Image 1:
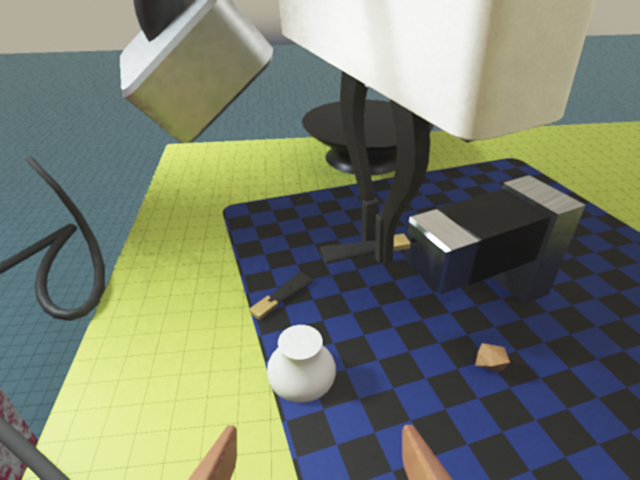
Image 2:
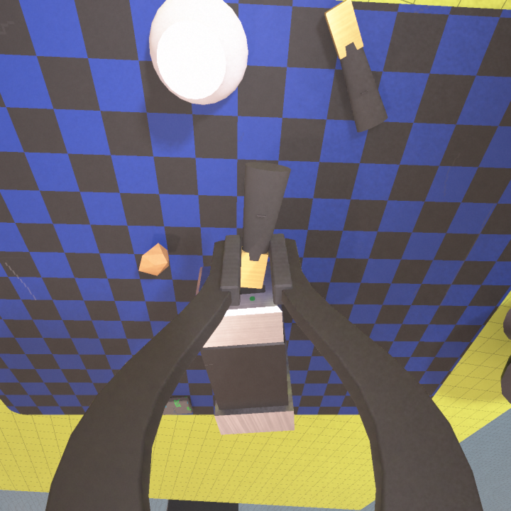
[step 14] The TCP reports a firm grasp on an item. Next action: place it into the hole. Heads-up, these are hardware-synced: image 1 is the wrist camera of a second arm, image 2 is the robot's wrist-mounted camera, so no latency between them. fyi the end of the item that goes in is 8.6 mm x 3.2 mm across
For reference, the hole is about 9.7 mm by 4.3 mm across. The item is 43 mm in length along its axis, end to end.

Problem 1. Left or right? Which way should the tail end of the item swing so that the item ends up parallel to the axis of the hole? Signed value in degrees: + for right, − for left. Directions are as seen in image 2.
-12
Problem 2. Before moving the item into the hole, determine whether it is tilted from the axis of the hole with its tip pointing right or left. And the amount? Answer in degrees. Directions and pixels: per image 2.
12° left
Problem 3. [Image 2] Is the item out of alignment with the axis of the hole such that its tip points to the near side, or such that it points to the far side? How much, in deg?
0°
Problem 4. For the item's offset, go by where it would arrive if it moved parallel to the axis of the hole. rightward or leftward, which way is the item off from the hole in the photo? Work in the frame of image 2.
leftward
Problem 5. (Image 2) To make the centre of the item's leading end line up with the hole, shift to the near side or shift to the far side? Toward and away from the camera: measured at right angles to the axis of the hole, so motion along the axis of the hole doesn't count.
far side
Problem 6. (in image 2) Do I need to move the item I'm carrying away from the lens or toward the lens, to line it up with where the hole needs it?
I need to move it away from the lens.
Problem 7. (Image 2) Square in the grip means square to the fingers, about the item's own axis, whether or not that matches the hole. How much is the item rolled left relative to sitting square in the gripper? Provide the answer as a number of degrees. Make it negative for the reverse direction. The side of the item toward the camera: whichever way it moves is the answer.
0
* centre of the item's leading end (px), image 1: (406, 240)
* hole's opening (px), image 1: (417, 244)
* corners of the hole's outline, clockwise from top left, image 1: (412, 236), (423, 246), (422, 253), (411, 243)
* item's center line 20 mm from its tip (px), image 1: (368, 247)
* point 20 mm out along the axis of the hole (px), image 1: (384, 255)
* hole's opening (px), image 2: (252, 289)
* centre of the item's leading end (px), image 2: (249, 284)
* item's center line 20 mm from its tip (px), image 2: (257, 237)
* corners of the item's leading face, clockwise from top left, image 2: (238, 280), (261, 282), (261, 288), (237, 286)
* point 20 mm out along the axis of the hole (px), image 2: (246, 247)
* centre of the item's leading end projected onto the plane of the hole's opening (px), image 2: (251, 299)
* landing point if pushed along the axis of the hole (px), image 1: (418, 237)
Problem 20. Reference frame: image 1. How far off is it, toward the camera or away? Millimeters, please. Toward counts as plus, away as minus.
+3.6 mm
